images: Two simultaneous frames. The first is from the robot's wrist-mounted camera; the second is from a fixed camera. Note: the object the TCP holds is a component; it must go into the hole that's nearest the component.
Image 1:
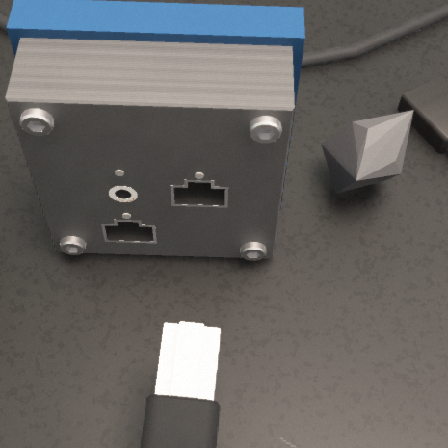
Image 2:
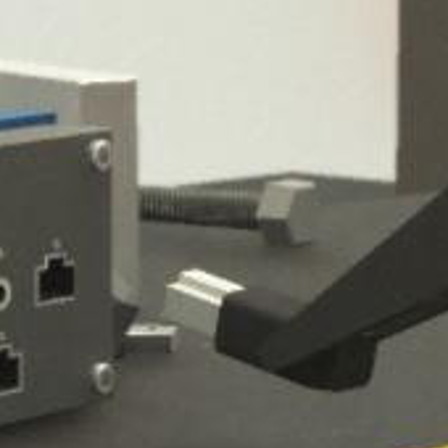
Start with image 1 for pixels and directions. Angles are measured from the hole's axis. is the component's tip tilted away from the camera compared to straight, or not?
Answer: no

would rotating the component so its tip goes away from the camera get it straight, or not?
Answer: yes

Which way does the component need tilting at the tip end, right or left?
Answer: Left

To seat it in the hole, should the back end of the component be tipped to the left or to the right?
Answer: right

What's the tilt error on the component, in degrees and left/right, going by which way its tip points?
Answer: 3° right
